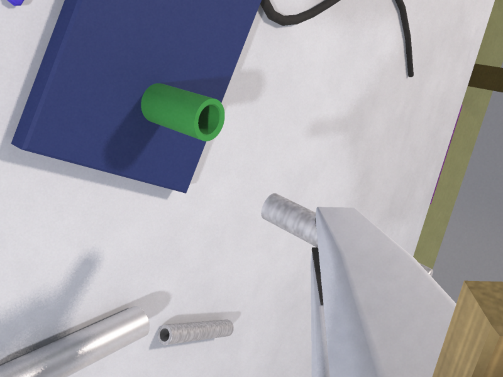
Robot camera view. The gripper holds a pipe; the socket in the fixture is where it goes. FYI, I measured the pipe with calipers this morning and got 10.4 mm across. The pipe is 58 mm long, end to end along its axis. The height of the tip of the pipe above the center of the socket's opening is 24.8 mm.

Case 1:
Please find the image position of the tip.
[270, 206]

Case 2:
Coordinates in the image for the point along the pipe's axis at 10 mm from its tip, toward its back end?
[292, 217]

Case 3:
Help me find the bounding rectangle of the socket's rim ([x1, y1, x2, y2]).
[199, 105, 220, 134]

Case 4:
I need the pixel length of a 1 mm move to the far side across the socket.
1.9

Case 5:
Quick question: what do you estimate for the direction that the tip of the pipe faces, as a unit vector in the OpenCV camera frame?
[-0.77, -0.38, 0.51]

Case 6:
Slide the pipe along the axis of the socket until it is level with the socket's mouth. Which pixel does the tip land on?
[220, 184]

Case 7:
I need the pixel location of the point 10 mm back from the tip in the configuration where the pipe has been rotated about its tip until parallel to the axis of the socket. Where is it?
[292, 215]

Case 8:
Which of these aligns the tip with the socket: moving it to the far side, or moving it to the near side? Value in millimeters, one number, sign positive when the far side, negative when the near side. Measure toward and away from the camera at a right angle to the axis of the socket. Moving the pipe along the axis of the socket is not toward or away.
-18.7

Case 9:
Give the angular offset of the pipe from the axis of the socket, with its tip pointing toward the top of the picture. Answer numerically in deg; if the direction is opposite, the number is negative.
3.4

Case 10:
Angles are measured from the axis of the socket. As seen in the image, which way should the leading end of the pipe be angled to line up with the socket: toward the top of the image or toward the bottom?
bottom
